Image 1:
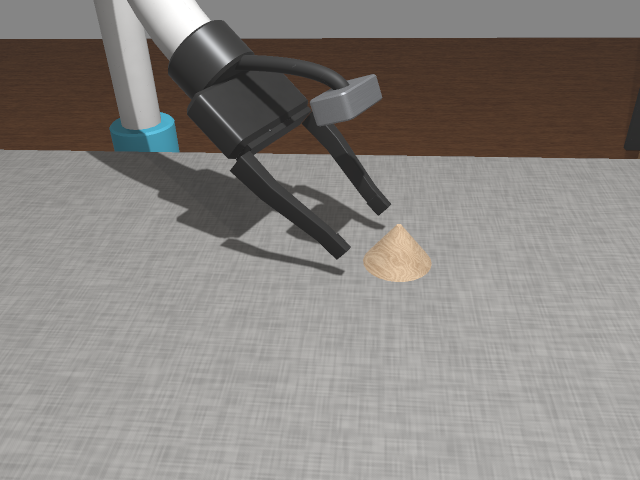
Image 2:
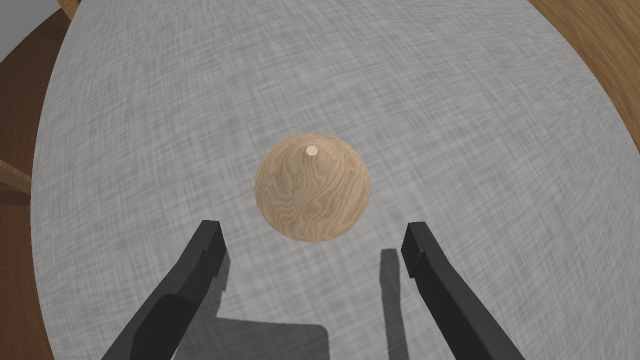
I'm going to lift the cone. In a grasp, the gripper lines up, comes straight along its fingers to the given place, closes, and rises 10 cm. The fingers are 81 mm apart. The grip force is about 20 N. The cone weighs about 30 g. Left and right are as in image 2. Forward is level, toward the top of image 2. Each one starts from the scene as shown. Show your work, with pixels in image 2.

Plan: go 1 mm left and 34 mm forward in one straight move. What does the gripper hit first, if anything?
Path of the gripper's tip: (313, 238) to (311, 166)
Height above the table: 26 mm to 26 mm
Nothing is in the way.
Answer: Nothing

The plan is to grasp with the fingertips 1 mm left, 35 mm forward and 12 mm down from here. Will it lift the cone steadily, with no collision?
Open fingertips: (235, 171) and (389, 173)
Their height above the table: 14 mm
Way in: clear.
The fingers overlap it by 19 mm from their tips.
They meet a corner or a slope.
That's too steep for friction to hold.
Answer: No.

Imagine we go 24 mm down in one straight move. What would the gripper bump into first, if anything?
Path of the gripper's tip: (313, 238) to (313, 244)
Height above the table: 26 mm to 1 mm
After 20 mm, a finger hits the table at (393, 253).
Answer: The table
